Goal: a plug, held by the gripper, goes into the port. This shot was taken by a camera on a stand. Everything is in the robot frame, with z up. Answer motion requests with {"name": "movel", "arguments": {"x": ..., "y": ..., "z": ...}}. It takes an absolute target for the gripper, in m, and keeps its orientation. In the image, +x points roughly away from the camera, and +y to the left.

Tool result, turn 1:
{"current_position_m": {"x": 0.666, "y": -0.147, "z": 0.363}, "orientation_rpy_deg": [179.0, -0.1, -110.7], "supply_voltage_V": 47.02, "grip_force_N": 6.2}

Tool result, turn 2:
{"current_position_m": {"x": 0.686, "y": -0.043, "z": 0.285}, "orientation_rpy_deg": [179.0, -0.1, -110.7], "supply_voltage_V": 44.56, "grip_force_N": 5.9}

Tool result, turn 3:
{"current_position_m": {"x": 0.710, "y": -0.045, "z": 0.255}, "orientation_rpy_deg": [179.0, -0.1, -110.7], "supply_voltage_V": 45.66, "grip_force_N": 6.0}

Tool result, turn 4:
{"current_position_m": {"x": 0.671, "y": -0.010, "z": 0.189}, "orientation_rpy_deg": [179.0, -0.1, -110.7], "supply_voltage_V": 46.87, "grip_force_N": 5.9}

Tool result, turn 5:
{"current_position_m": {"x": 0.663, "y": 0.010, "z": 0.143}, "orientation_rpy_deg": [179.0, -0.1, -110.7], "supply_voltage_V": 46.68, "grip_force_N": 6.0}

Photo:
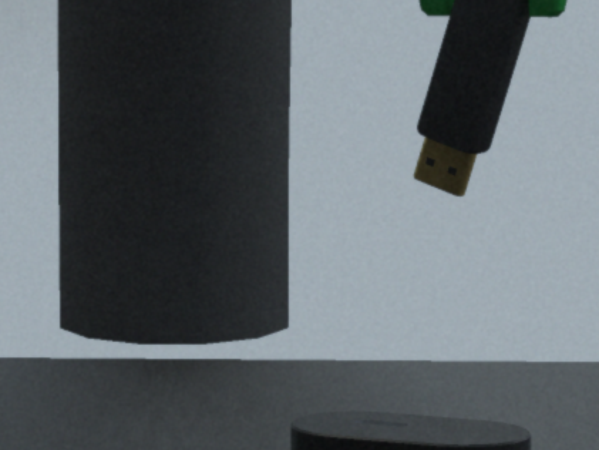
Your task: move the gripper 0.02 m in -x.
{"name": "movel", "arguments": {"x": 0.643, "y": 0.010, "z": 0.143}}
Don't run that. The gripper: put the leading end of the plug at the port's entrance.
{"name": "movel", "arguments": {"x": 0.664, "y": 0.018, "z": 0.108}}
